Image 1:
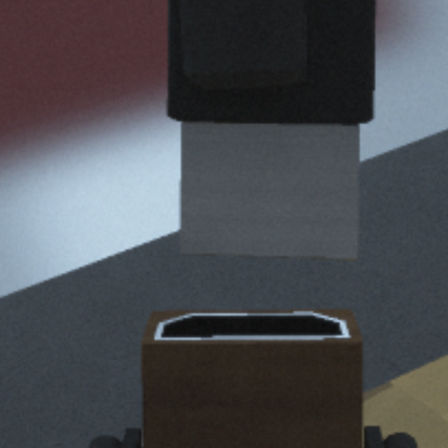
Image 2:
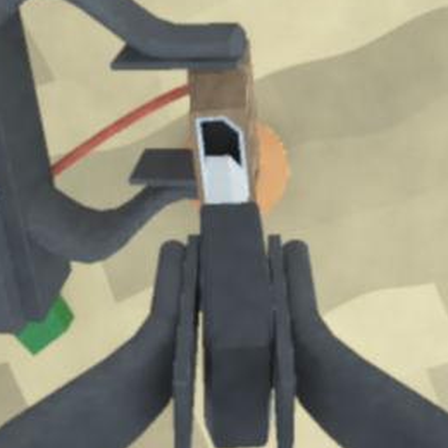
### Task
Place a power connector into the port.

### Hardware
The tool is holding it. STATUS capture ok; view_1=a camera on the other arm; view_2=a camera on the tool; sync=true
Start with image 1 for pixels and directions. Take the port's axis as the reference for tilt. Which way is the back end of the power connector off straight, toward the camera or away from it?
Away from the camera, by 3°.

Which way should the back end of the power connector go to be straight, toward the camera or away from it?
Toward the camera, by 3°.

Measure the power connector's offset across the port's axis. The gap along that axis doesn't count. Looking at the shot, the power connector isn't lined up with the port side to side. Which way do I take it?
Left

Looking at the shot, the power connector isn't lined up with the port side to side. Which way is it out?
Right

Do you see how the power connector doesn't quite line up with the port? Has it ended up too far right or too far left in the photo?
It's ended up too far right.
